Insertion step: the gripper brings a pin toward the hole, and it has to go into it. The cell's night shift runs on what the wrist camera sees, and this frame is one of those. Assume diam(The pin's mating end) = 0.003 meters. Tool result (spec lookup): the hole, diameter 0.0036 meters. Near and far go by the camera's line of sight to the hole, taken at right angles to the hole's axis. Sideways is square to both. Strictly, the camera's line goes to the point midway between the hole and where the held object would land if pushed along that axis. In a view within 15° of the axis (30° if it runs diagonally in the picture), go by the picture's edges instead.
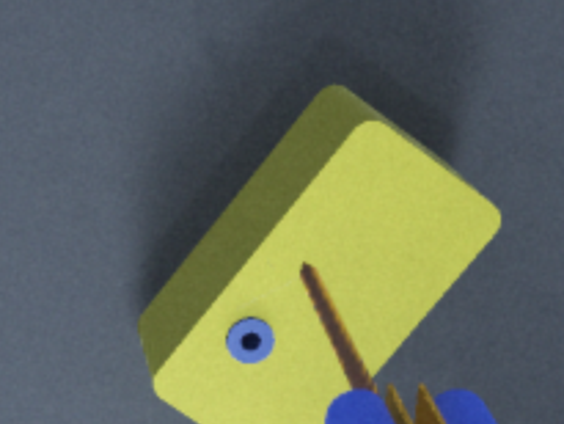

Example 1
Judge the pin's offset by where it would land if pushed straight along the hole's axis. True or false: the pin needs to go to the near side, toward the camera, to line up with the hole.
False
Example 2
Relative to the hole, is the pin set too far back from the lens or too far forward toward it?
Too far forward toward the lens, 20.5 mm.
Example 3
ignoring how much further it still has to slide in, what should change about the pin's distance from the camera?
make it farther
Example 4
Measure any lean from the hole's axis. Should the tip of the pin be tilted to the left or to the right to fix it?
The tip should be tilted to the left.
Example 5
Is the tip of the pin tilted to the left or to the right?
The tip is tilted to the right.
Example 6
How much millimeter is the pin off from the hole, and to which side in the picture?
14.0 mm to the right
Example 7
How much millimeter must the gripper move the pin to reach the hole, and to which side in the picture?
14.0 mm to the left
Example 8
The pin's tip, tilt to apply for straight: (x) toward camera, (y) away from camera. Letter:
y
